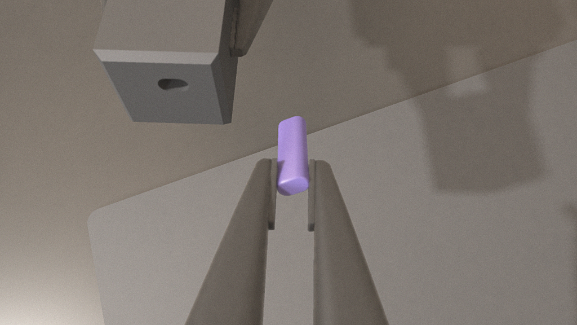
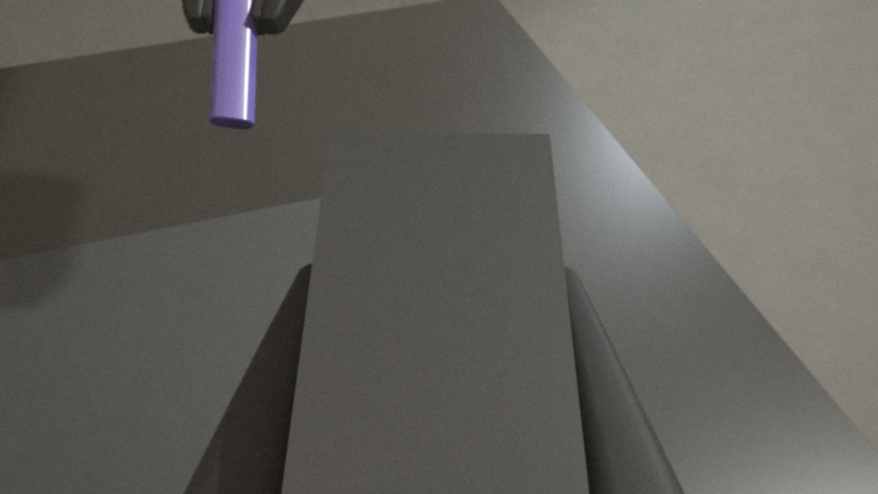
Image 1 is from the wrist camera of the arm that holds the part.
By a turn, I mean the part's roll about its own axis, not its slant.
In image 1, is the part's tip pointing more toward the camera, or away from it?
Away
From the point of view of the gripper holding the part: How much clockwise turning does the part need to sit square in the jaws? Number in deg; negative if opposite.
24.4
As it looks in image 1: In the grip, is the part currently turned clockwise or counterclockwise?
Counterclockwise
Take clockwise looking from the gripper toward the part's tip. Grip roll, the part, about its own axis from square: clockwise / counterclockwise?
Counterclockwise
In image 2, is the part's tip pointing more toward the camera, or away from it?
Toward
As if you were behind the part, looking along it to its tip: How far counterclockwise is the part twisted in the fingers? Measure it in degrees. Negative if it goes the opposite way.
24.4
